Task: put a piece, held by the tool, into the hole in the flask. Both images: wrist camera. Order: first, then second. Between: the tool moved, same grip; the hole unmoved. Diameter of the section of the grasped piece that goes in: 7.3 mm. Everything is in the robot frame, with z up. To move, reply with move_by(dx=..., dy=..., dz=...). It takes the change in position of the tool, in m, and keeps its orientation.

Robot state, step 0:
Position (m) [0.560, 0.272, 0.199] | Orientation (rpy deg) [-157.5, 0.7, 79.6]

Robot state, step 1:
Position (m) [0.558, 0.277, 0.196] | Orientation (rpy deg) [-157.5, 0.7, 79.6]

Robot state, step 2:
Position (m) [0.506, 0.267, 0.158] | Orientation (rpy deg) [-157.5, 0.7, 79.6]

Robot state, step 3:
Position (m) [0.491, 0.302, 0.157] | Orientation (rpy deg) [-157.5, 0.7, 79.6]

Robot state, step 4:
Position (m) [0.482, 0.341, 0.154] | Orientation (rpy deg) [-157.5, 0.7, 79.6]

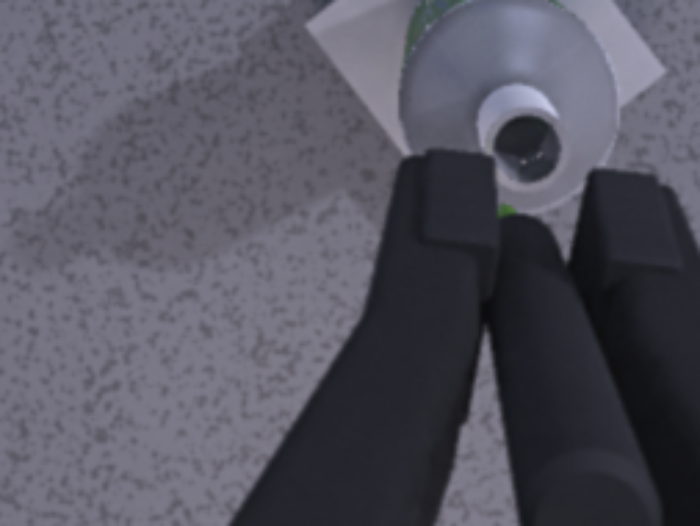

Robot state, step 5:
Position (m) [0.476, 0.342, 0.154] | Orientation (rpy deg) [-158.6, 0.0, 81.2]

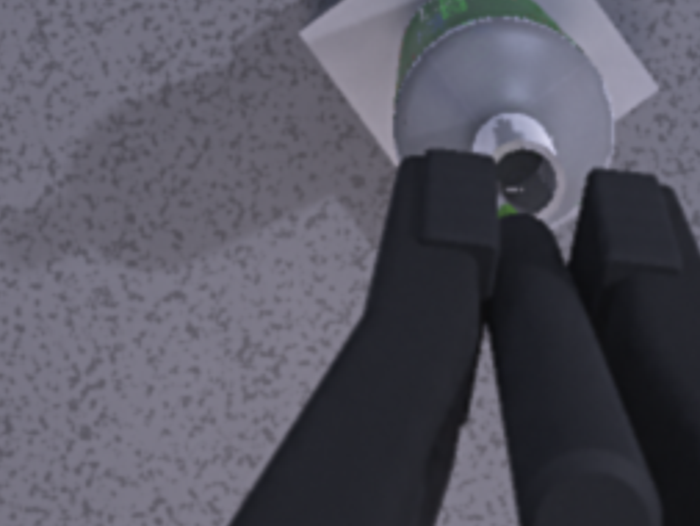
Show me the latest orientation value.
[-158.6, 0.0, 81.2]

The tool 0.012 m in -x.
move_by(dx=-0.012, dy=0.000, dz=0.000)

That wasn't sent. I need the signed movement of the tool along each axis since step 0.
[-0.084, 0.070, -0.045]
